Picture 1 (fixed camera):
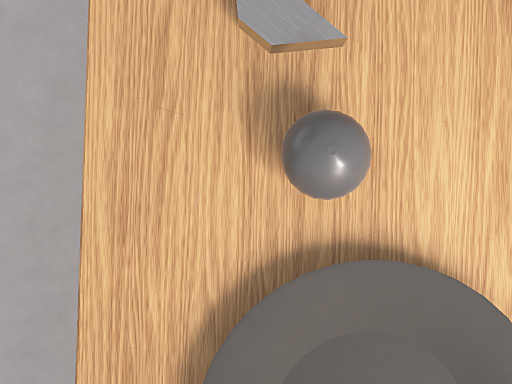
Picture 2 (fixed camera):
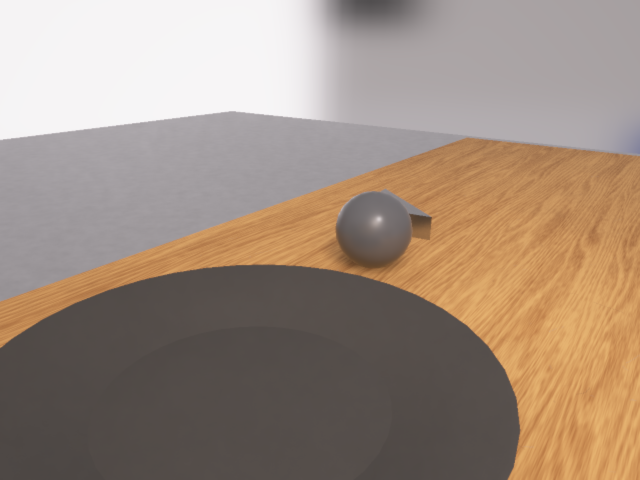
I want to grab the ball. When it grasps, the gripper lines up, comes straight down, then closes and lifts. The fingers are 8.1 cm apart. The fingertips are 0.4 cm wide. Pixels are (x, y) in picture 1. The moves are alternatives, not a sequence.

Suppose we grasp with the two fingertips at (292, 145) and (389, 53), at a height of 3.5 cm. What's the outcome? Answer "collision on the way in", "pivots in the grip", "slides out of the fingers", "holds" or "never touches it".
collision on the way in

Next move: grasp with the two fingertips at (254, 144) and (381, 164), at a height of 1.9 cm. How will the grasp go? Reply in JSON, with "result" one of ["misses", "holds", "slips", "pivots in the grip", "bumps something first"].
{"result": "holds"}
